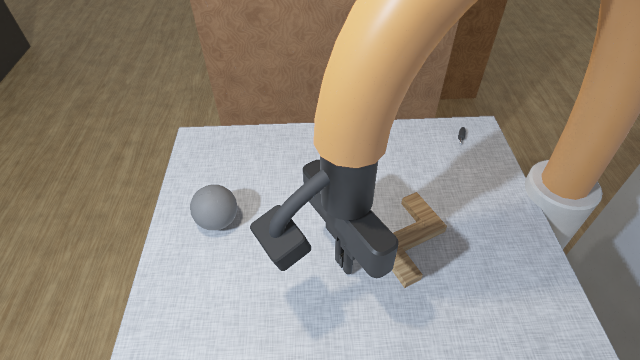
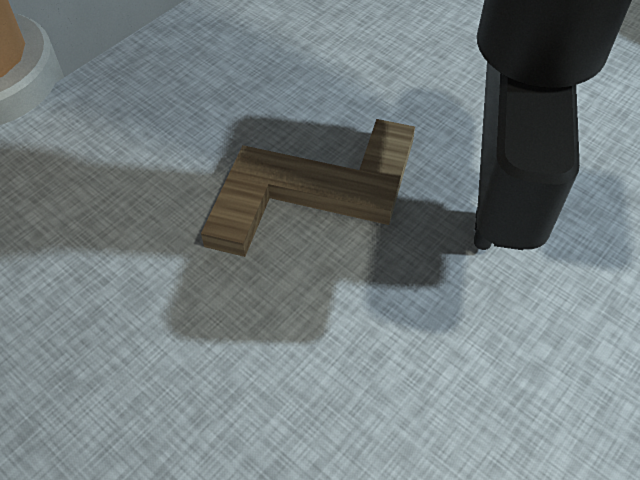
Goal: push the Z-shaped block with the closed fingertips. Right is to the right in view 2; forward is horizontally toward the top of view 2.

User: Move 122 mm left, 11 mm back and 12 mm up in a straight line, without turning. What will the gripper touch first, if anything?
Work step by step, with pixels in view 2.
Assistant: Path of the gripper's tip: (483, 228) to (247, 232)
Height above the table: 5 mm to 18 mm
After 48 mm, a finger hits the Z-shaped block at (389, 213).
Answer: The Z-shaped block
